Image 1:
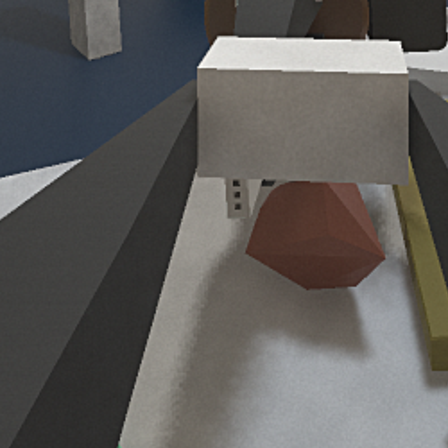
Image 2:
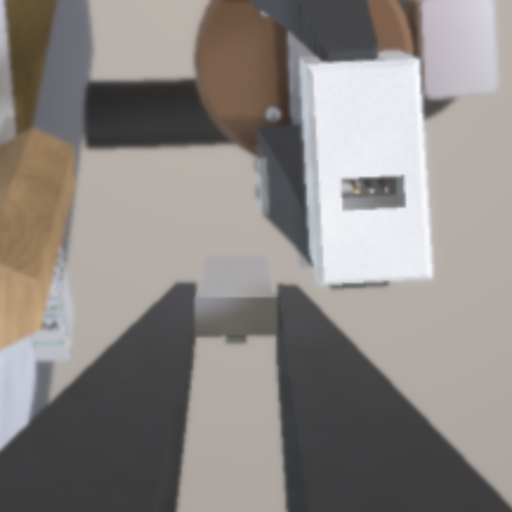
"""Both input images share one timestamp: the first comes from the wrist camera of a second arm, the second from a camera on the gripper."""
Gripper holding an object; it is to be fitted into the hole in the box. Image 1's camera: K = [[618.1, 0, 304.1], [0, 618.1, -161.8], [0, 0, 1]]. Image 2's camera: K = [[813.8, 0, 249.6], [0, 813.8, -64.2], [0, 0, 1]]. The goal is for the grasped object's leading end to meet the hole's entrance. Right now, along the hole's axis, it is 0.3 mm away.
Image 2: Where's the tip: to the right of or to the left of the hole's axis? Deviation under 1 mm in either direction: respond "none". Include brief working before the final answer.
Tip at [236, 270], hole at [373, 193]
Gap along the axis ≈ 0.3 mm
Pushed straight in, it lands at [236, 269]
Its miss has a component of 151.8 px to the left
Scale that way ≈ 5.81 px/mm
Offset = 151.8 / 5.81 = 26.1 mm
So: left

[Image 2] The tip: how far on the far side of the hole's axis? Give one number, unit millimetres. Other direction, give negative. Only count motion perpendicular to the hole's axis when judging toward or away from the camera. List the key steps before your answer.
Image 2: tip at [236, 270], hole at [373, 193]
Image 1: tip at [237, 194], hole at [291, 81]
Let g be the gap along the axis, d the offset away from image 2's camera, and s the offset to the right in image 2
s ≈ -26.1 mm
In image 2 it looks -1.5 mm out along the axis: 0.29 g + 0.91 d + 0.29 s = -1.5
In image 1 it looks -24.3 mm out along the axis: 0.38 g - 0.03 d + 0.93 s = -24.3
Solving: g = 0.4 mm, d = 6.5 mm
So: 6.5

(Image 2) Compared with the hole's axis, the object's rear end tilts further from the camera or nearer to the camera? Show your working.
Tip at [236, 270]
20 mm back along its center line: [236, 313]
If it were straight, that would be at [235, 318]
The difference has a component of 4.7 px nearer to the camera
At about 6.96 px/mm, that's 4.7 / 6.96 = 0.7 mm
Its rear end leans asin(0.7 / 20) = 2° that way, so its tip points further from the camera
So: nearer

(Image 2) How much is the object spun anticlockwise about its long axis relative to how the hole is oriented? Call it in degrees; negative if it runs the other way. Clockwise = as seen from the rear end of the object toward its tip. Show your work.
Across its tip, its midline runs from [205, 270] to [266, 270]
Matched to the hole, that would run from [205, 272] to [266, 268]
So it's rolled about 3° clockwise
So: -3
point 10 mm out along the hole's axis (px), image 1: [295, 64]
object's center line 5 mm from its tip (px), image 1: [241, 181]
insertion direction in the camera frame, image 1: [-0.07, 0.00, -1.00]
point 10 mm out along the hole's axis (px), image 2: [383, 209]
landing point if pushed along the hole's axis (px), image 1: [236, 195]
